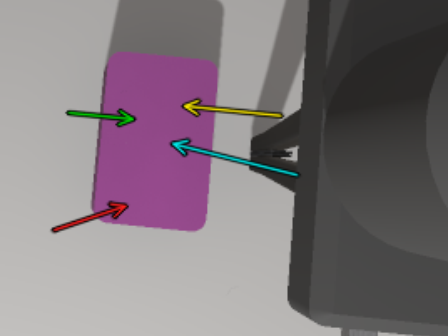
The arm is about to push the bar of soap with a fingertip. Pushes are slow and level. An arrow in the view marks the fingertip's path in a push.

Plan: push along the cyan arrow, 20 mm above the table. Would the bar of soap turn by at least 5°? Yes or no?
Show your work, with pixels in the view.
The push goes from [297, 175] to [173, 144].
In the view, it goes mostly left.
The center of mass is at [152, 141].
The push's line passes through the center of mass.
Pushing left, through the center of mass, slides it with almost no turn.
Answer: No
